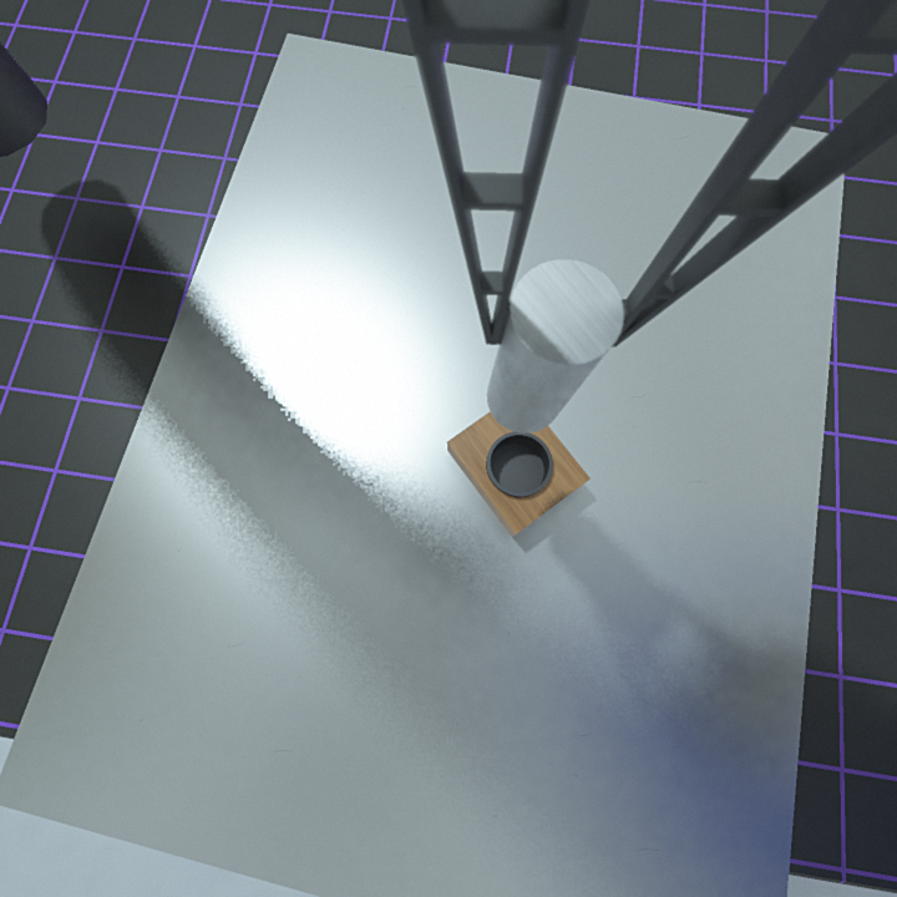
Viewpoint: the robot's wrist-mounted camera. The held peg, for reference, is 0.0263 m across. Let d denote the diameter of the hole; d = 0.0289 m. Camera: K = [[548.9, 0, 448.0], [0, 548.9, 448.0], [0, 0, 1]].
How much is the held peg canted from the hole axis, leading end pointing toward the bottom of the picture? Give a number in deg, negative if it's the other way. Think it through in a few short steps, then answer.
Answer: Leading end at (524, 396)
50 mm back along its center line: (552, 339)
If it were straight, that would be at (548, 333)
The difference has a component of 5.5 px toward the bottom of the picture
At about 3.54 px/mm, that's 5.5 / 3.54 = 1.6 mm
Its tail end leans asin(1.6 / 50) = 2° that way, so its leading end points toward the top of the picture
=> -2
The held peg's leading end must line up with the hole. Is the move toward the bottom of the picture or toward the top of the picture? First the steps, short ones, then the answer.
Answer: Leading end at (524, 396), hole at (519, 463)
Gap along the axis ≈ 79.0 mm
Pushed straight in, it lands at (503, 449)
Its miss has a component of 13.4 px toward the top of the picture
Scale that way ≈ 2.0 px/mm
Offset = 13.4 / 2.0 = 6.7 mm
=> down
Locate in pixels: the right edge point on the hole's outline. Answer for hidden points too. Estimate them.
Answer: (549, 463)
